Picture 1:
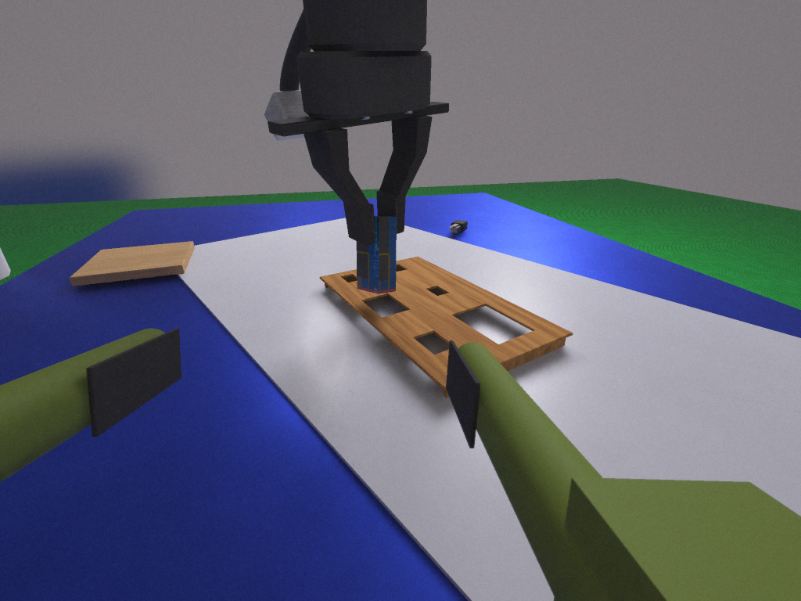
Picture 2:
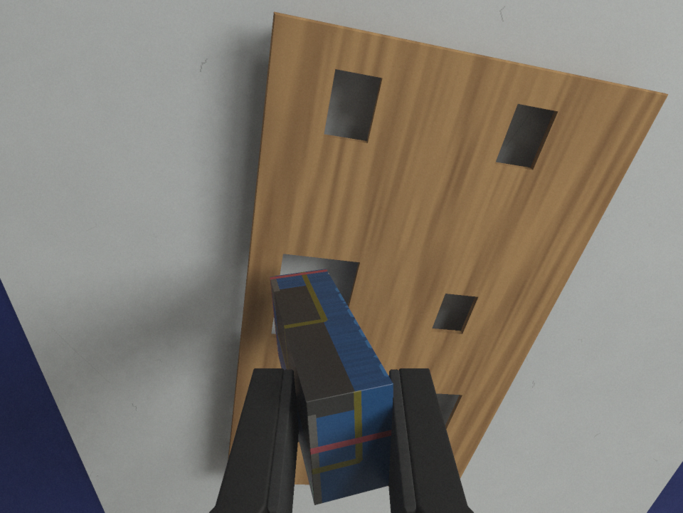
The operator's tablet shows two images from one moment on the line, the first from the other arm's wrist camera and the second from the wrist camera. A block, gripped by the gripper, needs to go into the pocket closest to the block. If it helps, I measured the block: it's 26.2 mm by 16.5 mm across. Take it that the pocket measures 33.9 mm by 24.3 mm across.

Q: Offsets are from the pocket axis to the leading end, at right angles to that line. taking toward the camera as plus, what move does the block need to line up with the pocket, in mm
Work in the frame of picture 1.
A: +2 mm
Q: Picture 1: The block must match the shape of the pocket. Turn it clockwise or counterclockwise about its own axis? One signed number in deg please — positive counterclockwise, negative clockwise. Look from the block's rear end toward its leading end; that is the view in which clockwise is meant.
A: -11
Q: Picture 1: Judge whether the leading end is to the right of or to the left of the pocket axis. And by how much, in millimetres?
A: 7 mm left
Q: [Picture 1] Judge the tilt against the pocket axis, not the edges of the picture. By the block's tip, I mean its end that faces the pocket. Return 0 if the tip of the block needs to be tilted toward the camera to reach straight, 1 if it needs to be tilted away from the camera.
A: 1
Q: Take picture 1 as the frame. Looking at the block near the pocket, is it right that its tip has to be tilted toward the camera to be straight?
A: No
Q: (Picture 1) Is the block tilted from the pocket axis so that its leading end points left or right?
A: left
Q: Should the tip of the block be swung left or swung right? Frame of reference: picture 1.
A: It should be swung right.
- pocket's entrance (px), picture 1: [385, 304]
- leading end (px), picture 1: [376, 290]
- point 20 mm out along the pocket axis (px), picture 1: [384, 280]
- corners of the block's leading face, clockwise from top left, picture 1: [356, 288], [373, 286], [395, 291], [378, 294]
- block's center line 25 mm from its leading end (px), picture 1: [376, 256]
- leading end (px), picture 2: [301, 311]
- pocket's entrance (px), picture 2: [313, 301]
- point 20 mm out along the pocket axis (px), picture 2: [316, 343]
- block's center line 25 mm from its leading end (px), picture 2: [319, 359]
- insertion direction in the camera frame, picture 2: [-0.10, -0.53, 0.84]
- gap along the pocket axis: 12 mm
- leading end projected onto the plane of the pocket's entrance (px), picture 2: [300, 288]
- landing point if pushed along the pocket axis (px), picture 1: [376, 303]
